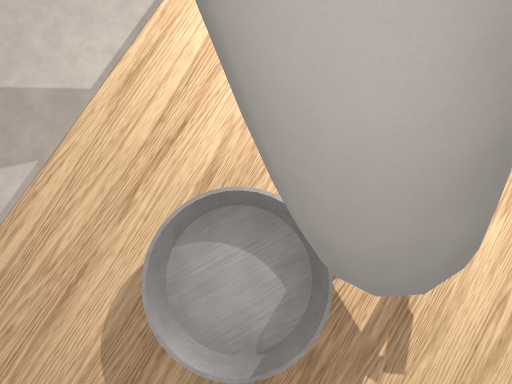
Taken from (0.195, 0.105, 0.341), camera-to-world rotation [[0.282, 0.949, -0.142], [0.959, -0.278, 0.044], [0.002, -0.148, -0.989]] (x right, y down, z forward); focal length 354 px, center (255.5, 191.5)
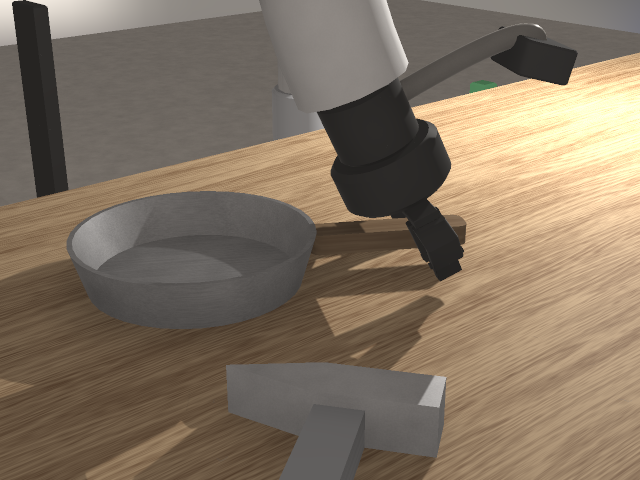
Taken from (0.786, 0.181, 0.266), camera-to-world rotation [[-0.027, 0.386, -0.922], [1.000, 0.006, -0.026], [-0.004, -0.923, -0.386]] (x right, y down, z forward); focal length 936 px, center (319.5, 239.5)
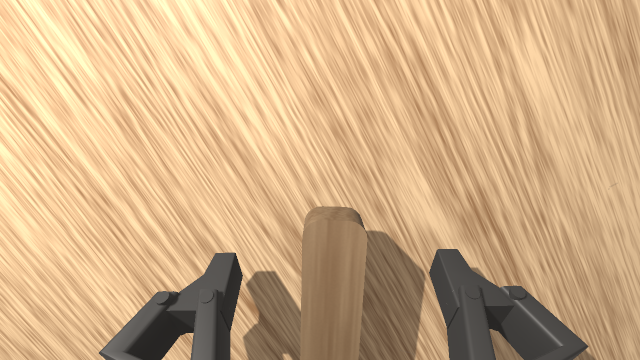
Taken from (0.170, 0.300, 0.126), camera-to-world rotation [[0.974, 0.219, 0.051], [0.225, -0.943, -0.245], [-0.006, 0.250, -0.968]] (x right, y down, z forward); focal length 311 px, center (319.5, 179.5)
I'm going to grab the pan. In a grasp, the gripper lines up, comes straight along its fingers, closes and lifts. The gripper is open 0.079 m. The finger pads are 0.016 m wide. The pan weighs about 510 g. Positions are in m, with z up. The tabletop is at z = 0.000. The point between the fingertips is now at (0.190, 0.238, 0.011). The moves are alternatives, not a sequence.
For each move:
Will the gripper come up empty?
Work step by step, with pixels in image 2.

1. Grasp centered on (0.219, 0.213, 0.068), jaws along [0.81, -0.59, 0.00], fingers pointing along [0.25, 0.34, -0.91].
Open fingertips: (359, 200) and (428, 168)
Their height above the table: 0.068 m
Way in: clear.
Between the pads: nothing. They close 0.039 m short of it.
Answer: Yes

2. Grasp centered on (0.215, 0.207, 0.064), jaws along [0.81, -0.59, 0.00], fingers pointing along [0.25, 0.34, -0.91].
Open fingertips: (349, 205) and (418, 172)
Their height above the table: 0.064 m
Way in: clear.
Between the pads: nothing. They close 0.034 m short of it.
Answer: Yes
